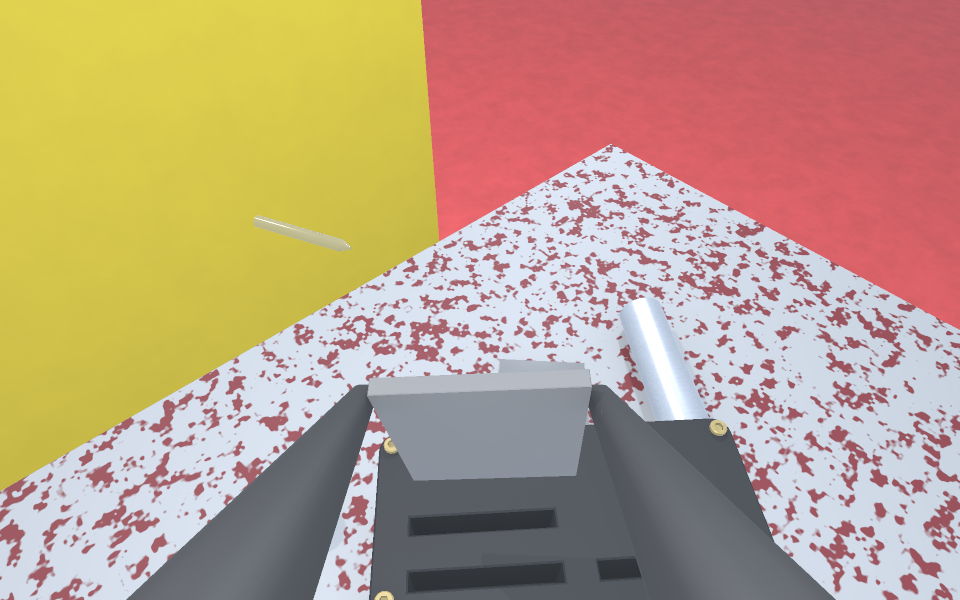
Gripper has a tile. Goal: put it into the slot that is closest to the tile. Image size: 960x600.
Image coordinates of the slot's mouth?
(483, 521)

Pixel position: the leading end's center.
(494, 471)

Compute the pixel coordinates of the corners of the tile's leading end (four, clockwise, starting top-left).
(414, 466), (574, 461), (576, 475), (413, 480)

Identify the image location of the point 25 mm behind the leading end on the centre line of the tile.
(488, 442)

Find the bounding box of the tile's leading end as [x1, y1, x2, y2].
[413, 461, 576, 480]

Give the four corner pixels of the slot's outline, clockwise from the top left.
(409, 517), (554, 508), (557, 526), (409, 535)

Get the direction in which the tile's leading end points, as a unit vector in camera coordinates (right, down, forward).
[0.08, 0.58, 0.81]

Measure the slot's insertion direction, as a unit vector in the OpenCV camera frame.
[0.00, 0.66, 0.75]

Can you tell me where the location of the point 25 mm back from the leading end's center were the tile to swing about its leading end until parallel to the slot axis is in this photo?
(495, 434)

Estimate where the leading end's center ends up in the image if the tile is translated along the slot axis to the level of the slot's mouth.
(492, 512)

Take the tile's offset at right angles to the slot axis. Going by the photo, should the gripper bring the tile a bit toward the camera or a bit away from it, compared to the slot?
A bit toward the camera, 3.6 mm.

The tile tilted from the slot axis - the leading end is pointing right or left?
Right

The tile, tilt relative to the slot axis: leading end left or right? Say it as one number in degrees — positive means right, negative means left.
4

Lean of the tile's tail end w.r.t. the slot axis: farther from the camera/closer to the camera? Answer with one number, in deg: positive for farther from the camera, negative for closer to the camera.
-6

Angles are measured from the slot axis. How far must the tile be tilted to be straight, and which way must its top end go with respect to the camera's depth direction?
6 degrees, top end away from the camera

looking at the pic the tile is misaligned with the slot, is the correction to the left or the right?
to the left

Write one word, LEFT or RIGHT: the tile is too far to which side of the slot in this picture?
RIGHT

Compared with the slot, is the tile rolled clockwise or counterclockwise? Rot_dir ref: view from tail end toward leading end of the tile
Clockwise
